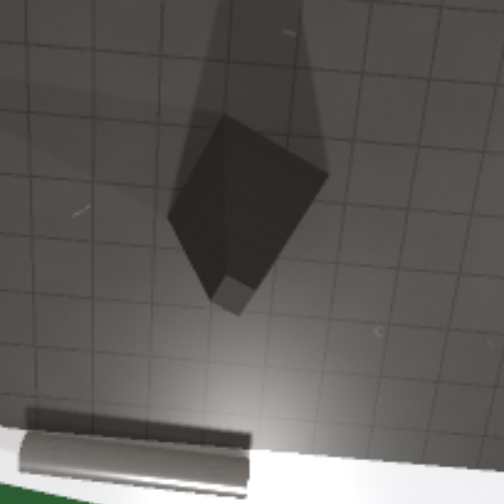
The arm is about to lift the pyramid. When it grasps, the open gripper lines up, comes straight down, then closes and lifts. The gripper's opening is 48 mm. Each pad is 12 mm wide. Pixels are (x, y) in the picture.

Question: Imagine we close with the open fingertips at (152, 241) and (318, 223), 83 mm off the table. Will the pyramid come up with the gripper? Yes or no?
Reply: No
